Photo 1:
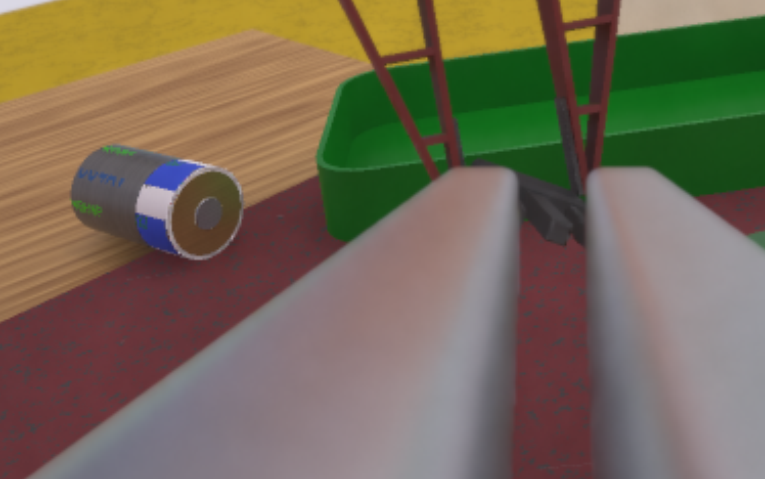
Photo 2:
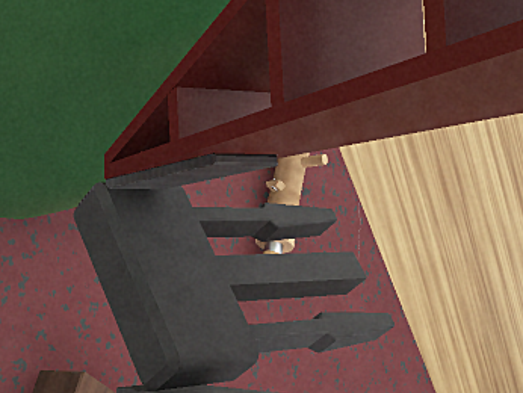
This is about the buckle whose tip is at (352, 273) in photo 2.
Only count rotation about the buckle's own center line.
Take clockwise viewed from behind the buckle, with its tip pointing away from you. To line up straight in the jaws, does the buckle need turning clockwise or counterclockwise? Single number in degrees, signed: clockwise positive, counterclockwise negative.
30
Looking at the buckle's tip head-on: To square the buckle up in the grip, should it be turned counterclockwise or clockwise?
Counterclockwise
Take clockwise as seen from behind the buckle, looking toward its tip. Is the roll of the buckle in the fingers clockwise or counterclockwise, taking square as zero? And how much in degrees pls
Counterclockwise, 30°
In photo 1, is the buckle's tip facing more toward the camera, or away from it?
Toward
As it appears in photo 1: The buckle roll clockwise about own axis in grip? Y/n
Yes
